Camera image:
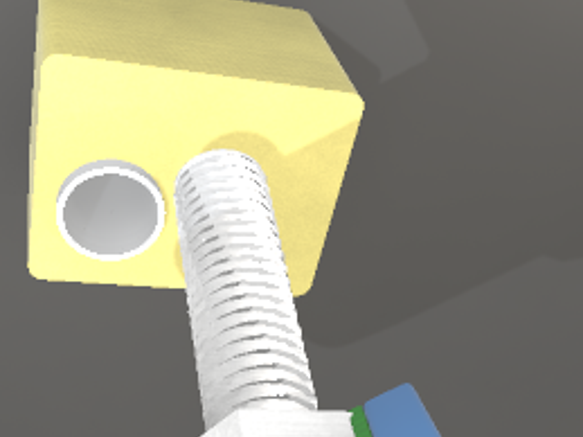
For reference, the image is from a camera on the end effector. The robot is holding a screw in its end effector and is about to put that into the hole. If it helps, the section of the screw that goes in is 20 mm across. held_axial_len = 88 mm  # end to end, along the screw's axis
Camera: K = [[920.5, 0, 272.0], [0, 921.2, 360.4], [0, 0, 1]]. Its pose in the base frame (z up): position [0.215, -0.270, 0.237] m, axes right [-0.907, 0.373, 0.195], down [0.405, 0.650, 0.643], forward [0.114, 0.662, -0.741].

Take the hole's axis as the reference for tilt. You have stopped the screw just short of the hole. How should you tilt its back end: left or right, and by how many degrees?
Right, 3°

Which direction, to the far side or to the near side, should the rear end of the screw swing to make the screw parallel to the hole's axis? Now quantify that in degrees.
near side, 10 degrees

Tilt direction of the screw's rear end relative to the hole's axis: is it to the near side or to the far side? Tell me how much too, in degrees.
far side, 10 degrees

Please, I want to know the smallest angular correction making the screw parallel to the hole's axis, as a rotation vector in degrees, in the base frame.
[9, -6, 0]

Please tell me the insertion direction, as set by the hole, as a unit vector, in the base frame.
[0.00, 0.00, -1.00]

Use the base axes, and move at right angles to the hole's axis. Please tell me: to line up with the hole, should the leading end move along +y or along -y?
+y

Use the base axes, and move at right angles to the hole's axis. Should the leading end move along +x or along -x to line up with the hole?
+x

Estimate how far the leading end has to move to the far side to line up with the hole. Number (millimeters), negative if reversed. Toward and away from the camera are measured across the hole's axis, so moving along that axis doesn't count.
+11

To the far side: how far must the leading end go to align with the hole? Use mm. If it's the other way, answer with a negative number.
+11

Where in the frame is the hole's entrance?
x=111, y=215

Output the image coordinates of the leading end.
x=219, y=184

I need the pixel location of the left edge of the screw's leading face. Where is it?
x=176, y=191

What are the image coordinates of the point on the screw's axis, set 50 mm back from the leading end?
x=252, y=370

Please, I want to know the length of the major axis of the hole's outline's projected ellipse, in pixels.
96 px

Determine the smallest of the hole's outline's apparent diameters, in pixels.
82 px

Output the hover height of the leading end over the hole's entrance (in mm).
13 mm

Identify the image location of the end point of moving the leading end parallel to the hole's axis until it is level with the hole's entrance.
x=210, y=154

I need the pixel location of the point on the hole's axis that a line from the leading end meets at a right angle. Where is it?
x=115, y=248
